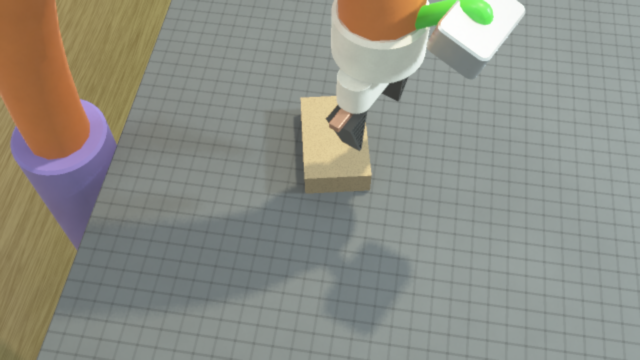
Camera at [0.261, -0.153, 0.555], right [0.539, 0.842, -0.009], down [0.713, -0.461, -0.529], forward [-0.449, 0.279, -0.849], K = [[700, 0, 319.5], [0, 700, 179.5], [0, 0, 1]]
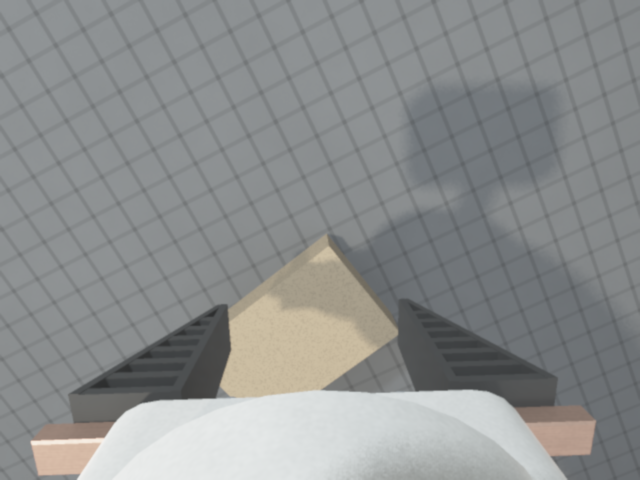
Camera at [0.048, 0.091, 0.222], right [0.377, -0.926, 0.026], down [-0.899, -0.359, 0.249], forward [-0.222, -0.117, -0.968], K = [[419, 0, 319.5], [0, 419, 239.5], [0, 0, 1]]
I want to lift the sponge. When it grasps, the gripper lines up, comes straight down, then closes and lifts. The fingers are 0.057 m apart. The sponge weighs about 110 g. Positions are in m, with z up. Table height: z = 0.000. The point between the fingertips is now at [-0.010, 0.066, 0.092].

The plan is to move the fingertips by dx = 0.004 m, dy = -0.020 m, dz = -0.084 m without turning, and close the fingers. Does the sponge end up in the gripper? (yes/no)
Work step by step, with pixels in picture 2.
Open fingertips: [296, 263] and [403, 260]
Their height above the table: 0.008 m
Way in: a finger hits the sponge at [289, 275].
Answer: no

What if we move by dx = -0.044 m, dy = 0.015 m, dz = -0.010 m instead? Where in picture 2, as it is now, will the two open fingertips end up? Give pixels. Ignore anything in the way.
[158, 402] and [308, 396]

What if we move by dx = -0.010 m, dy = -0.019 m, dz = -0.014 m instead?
[275, 349] and [424, 344]

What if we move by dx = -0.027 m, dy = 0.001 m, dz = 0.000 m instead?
[201, 392] and [363, 386]

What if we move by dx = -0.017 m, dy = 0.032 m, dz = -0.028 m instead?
[152, 306] and [294, 301]

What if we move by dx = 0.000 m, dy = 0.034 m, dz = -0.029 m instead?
[160, 264] and [304, 260]

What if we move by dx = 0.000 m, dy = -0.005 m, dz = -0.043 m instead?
[257, 286] and [387, 282]

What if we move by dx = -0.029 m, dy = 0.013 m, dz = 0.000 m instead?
[167, 385] and [330, 380]

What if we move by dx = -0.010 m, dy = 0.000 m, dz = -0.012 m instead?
[226, 337] and [379, 332]
